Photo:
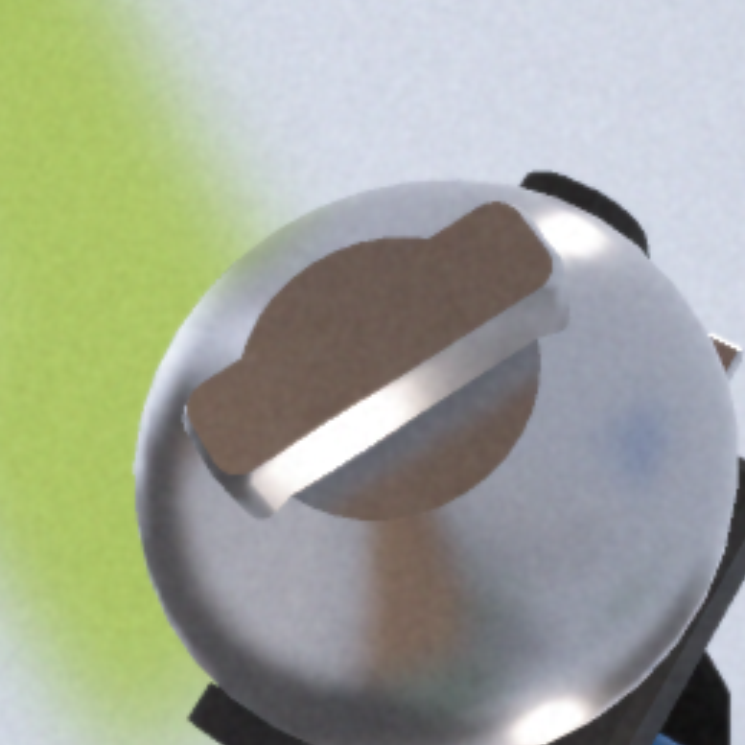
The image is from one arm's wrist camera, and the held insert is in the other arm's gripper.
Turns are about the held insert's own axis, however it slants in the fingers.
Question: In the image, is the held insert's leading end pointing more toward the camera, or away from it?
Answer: toward

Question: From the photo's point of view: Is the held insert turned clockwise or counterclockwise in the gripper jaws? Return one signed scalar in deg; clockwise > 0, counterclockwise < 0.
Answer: 26.5

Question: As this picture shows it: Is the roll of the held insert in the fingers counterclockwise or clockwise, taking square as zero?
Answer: clockwise

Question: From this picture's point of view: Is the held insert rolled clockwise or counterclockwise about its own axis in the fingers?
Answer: clockwise

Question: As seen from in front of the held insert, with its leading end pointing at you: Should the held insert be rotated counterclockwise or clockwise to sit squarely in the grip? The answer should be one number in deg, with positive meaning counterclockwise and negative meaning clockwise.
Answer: 26.5
